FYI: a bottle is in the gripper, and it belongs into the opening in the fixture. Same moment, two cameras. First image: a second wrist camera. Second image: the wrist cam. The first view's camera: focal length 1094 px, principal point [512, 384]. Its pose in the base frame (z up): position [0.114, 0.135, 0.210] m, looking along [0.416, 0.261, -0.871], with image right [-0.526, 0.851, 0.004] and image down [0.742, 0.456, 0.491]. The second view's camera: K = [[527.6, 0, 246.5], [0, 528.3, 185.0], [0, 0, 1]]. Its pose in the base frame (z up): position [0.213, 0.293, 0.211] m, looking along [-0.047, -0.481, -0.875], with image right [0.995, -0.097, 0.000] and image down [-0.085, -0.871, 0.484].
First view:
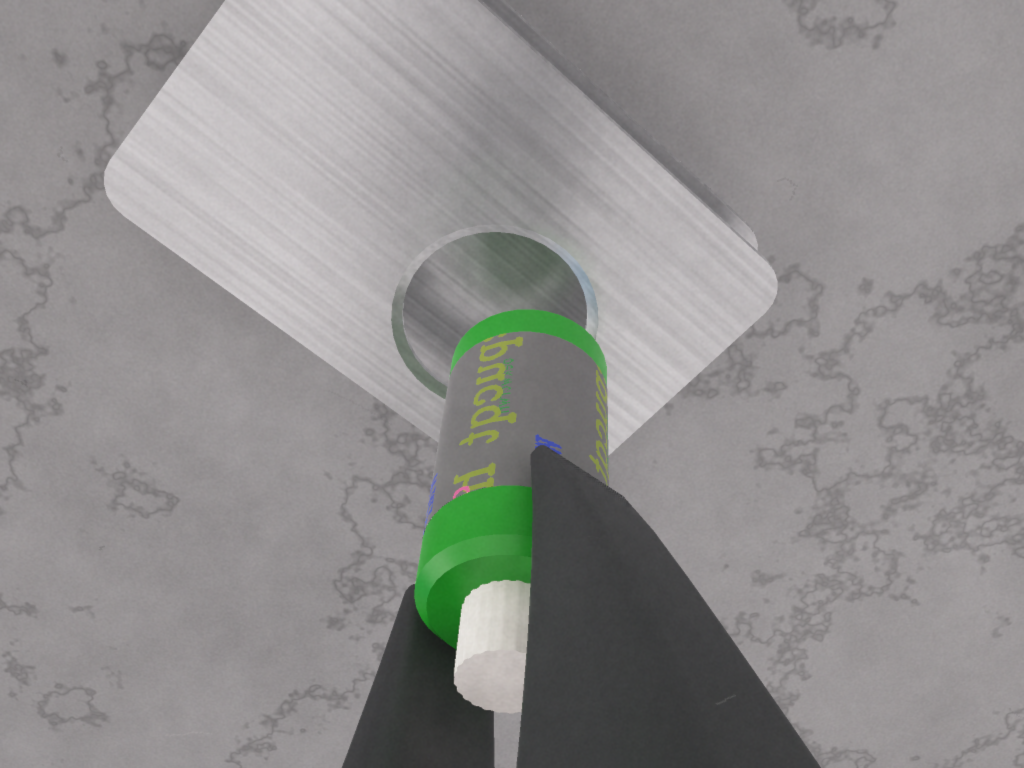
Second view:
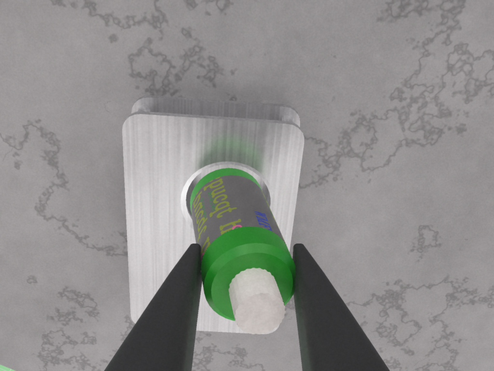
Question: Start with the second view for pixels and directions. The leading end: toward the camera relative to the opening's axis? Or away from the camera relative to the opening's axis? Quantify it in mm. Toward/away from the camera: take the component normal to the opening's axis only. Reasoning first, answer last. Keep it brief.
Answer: The second view: leading end at [226, 199], opening at [228, 204]
The first view: leading end at [529, 366], opening at [494, 322]
Let g be the gap along the axis, d the offset away from the second view's camera, and s the offset to the right in the second view
s ≈ -0.9 mm
In the second view it looks -1.8 mm out along the axis: 0.52 g + 0.86 d = -1.8
In the first view it looks 8.1 mm out along the axis: 0.44 g - 0.58 d + 0.69 s = 8.1
Solving: g = 9.5 mm, d = -7.8 mm
Answer: 7.8 mm toward
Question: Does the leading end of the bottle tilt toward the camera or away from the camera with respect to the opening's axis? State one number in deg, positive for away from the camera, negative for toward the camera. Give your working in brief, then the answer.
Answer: Leading end at [226, 199]
50 mm back along its center line: [247, 272]
If it were straight, that would be at [220, 280]
The difference has a component of 8.1 px toward the camera
At about 2.55 px/mm, that's 8.1 / 2.55 = 3.2 mm
Its back end leans asin(3.2 / 50) = 4° that way, so its leading end points away from the camera
Answer: +4
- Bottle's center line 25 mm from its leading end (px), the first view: [522, 457]
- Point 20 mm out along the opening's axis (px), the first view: [493, 372]
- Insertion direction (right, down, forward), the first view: [0.00, -0.49, 0.87]
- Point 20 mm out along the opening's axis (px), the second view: [226, 230]
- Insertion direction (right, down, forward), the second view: [0.00, -0.48, 0.88]
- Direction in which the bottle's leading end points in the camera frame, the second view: [-0.17, -0.43, 0.89]
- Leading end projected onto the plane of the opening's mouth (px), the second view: [226, 187]
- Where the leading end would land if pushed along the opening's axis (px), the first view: [528, 343]
